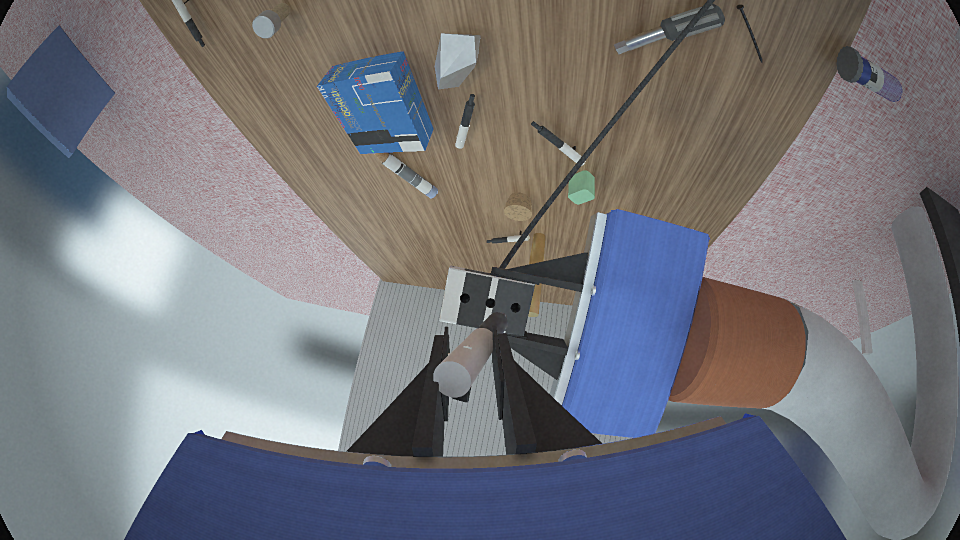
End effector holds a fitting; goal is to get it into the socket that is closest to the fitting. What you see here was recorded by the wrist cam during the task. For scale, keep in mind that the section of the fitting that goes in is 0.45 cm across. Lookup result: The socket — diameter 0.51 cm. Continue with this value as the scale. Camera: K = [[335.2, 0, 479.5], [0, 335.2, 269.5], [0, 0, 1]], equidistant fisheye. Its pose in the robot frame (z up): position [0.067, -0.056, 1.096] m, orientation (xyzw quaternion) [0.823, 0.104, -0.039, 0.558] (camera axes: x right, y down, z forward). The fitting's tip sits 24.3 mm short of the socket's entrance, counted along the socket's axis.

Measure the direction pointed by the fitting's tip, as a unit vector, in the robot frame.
[0.25, -0.85, -0.47]
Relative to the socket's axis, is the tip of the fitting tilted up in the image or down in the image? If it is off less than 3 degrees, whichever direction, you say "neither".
neither
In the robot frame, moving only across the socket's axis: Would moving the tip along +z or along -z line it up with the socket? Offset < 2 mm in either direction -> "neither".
neither
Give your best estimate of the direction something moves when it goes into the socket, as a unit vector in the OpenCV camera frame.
[-0.03, -0.08, 1.00]
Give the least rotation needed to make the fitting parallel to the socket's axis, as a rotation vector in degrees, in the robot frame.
[-2, 6, -13]
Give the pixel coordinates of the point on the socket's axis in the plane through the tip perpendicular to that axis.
(494, 313)
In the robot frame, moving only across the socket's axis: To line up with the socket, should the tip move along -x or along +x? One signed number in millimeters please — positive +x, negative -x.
-3.4
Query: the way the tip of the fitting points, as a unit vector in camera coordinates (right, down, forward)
[0.22, -0.07, 0.97]
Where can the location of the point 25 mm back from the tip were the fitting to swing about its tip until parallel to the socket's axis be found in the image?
(508, 332)
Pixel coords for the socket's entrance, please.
(490, 303)
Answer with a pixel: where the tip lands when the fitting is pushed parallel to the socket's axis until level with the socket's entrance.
(496, 306)
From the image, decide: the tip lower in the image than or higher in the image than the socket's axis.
Lower
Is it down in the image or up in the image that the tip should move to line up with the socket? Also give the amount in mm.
1.7 mm up
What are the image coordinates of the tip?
(501, 317)
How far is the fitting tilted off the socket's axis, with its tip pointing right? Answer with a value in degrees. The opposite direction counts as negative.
+15
